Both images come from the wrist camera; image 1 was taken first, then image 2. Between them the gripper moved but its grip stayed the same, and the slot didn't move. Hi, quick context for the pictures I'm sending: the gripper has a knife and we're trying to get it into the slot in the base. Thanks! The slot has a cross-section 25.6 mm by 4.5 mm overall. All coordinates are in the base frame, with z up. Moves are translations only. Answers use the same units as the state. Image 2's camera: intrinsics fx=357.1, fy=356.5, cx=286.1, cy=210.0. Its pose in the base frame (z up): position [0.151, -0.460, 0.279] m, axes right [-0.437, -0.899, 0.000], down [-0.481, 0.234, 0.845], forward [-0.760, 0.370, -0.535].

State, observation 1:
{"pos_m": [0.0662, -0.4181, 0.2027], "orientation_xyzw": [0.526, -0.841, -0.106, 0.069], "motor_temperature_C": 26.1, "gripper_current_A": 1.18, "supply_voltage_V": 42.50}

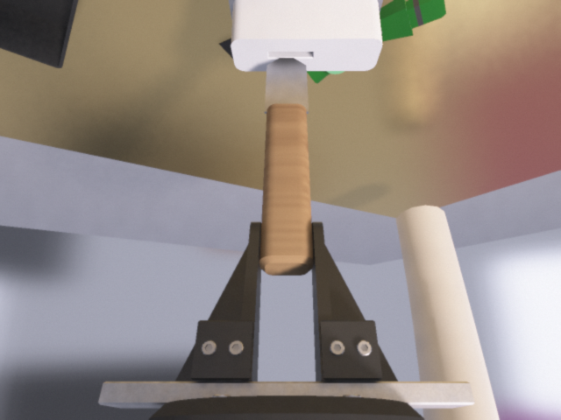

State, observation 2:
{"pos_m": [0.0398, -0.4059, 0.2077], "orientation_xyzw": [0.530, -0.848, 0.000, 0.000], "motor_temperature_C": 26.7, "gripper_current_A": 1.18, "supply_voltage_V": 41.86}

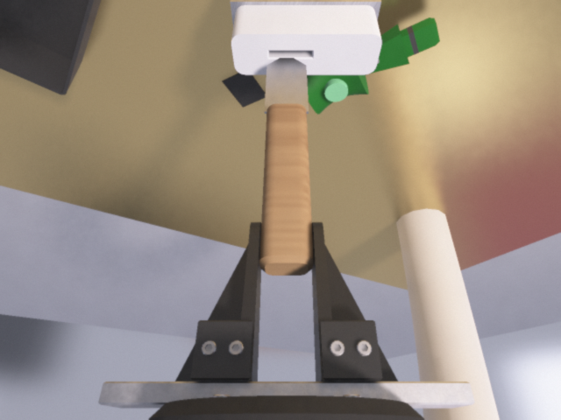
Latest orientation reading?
[0.530, -0.848, 0.000, 0.000]
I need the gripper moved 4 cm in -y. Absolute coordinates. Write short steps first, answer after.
Now at [0.0398, -0.4059, 0.2077]
Move by [0.0000, -0.0400, 0.0000]
x: 0.0398 + 0.0000 = 0.0398
y: -0.4059 - 0.0400 = -0.4459
z: 0.2077 + 0.0000 = 0.2077
Answer: [0.0398, -0.4459, 0.2077]
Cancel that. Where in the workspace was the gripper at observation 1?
[0.0662, -0.4181, 0.2027]
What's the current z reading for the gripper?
0.2077
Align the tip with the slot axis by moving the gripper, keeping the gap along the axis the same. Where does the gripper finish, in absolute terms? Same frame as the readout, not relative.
[0.0408, -0.4089, 0.2077]
